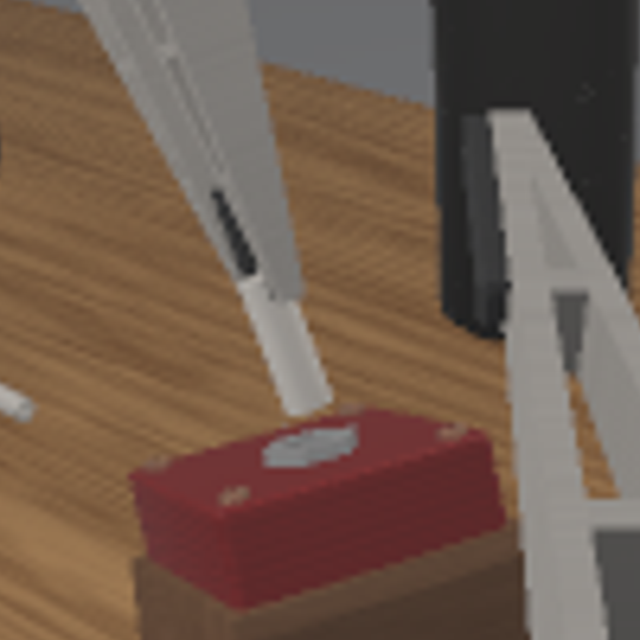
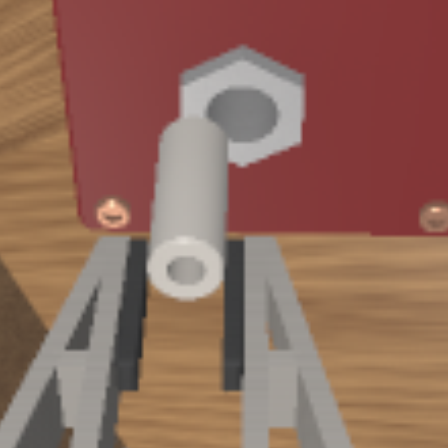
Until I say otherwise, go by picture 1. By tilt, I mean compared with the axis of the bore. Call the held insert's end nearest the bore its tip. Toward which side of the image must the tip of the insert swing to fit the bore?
Left
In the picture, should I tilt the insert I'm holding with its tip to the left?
Yes
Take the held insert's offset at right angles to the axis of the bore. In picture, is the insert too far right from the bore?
Yes
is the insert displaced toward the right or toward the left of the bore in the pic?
toward the right
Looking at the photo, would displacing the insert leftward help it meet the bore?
Yes
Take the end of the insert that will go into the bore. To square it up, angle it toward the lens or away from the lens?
Toward the lens
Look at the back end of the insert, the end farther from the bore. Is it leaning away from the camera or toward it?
Toward it
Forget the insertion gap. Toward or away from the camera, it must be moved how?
Away from the camera
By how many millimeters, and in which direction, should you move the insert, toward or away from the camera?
6.1 mm away from the camera
